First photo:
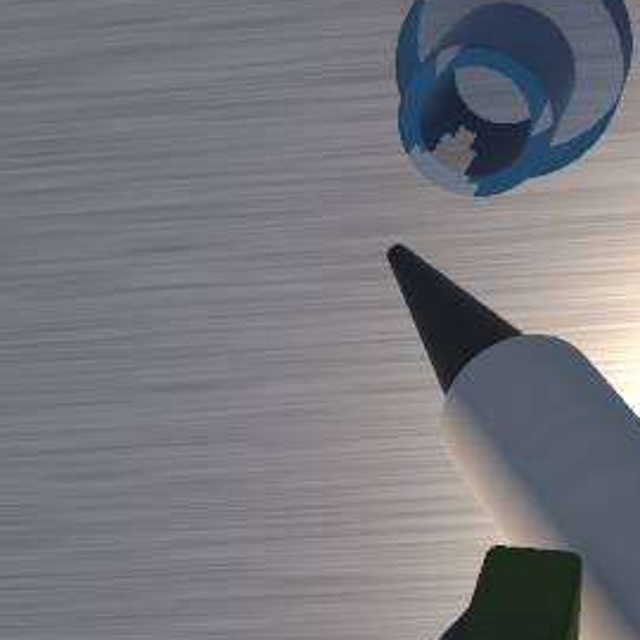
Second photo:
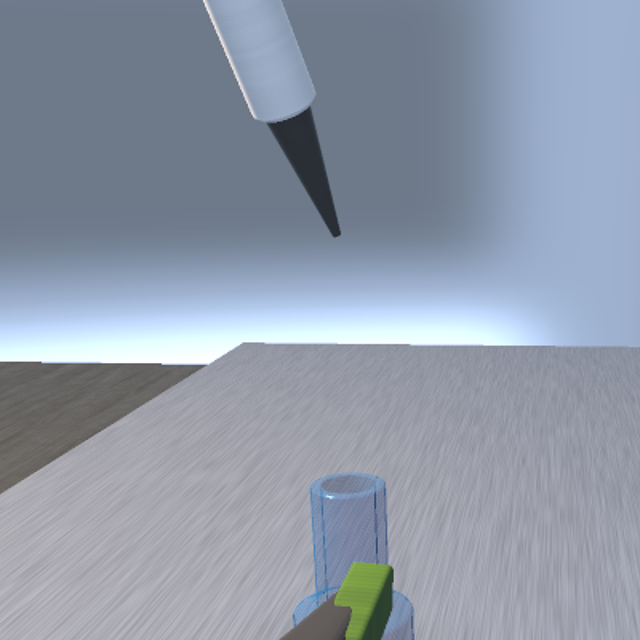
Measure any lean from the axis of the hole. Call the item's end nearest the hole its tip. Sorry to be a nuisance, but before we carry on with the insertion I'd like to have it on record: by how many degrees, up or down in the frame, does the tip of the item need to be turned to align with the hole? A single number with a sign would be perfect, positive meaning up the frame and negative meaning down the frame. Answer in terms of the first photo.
-10°
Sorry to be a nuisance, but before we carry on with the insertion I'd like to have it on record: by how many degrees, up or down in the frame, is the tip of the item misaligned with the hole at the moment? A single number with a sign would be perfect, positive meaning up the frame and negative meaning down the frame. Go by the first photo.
+10°
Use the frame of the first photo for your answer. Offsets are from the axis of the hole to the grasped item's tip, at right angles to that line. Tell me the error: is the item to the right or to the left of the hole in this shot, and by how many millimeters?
To the right, 0.8 millimeters
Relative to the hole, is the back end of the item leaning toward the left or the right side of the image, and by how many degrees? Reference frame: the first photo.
Toward the right side, 28 degrees
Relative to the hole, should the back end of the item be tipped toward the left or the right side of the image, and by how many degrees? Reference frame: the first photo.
Toward the left side, 28 degrees
